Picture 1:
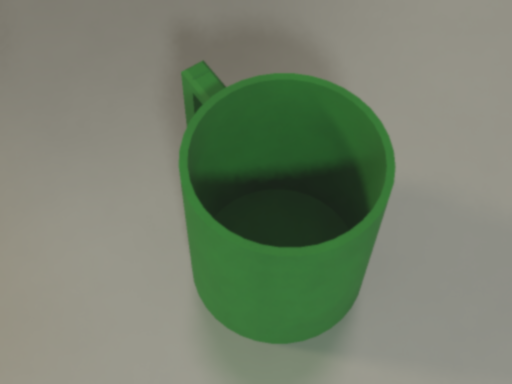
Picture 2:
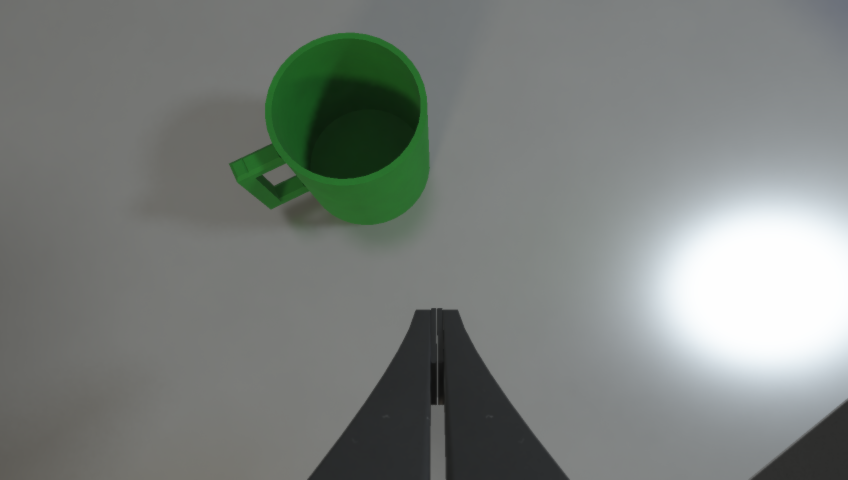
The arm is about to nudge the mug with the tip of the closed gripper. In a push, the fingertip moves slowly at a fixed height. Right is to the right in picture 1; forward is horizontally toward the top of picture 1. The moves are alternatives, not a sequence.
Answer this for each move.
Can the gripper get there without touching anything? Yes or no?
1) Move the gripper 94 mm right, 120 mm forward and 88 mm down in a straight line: No
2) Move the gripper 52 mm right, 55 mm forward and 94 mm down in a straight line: Yes
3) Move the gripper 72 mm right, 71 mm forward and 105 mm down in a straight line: No
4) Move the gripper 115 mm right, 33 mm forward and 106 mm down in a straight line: No
